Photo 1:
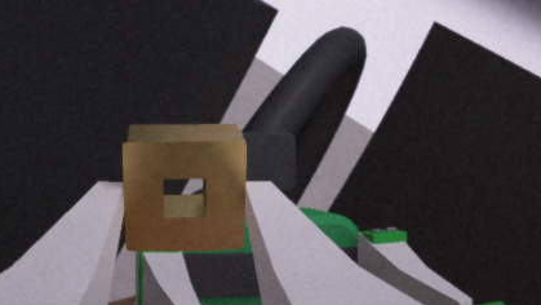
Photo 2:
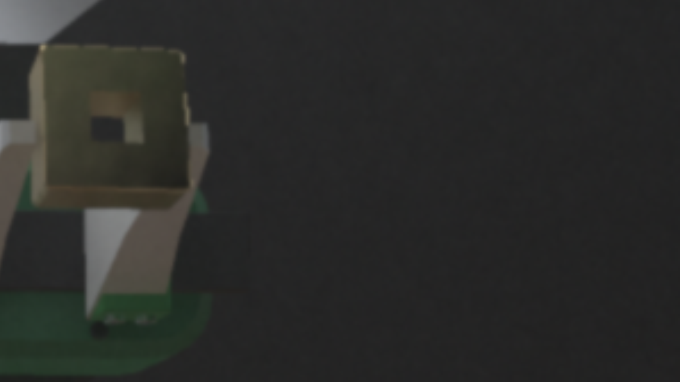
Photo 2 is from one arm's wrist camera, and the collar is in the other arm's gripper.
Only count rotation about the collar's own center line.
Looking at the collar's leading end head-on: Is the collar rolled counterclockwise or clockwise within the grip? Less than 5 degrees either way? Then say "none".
none
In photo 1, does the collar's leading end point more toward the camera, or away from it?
away
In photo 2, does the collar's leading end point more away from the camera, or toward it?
toward
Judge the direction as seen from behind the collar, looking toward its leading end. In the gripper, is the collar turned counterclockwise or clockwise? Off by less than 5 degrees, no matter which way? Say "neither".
neither
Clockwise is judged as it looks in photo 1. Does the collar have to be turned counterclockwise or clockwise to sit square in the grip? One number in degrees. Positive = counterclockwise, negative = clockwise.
0.0
